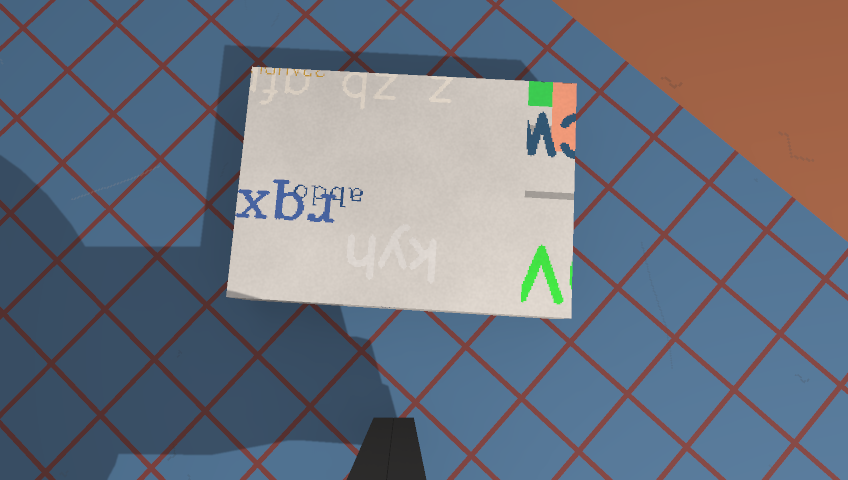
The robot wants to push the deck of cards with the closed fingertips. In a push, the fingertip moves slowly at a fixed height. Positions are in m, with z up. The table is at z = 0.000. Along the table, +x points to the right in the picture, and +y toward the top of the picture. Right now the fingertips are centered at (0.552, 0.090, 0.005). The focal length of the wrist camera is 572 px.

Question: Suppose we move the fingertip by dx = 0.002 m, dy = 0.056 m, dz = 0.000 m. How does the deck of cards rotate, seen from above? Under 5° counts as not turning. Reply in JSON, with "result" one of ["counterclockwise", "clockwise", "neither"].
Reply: {"result": "neither"}

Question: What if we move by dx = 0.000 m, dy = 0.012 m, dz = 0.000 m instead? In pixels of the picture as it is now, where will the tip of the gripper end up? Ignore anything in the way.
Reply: (394, 387)
